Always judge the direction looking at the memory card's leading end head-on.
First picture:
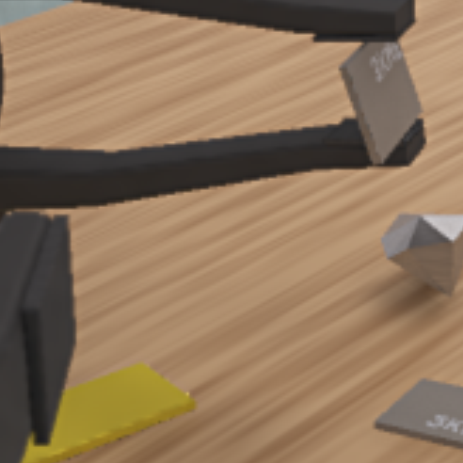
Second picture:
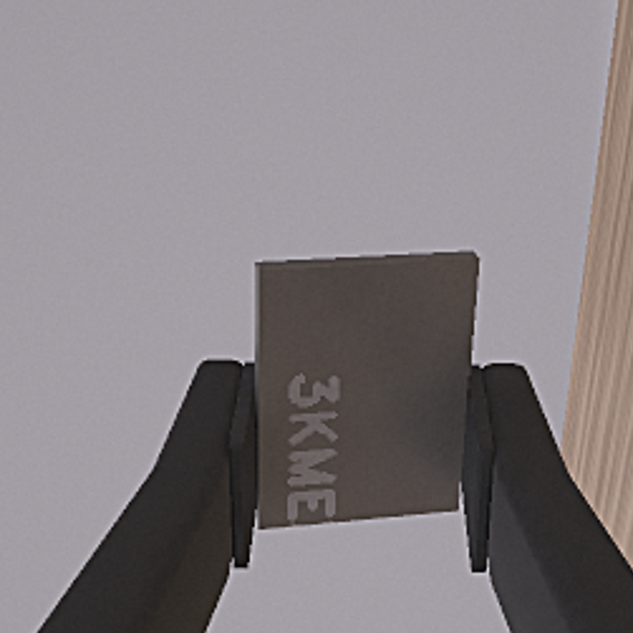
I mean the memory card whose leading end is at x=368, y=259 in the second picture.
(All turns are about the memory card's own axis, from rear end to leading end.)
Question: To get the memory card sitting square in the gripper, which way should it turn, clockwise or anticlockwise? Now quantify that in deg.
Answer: clockwise, 14 deg
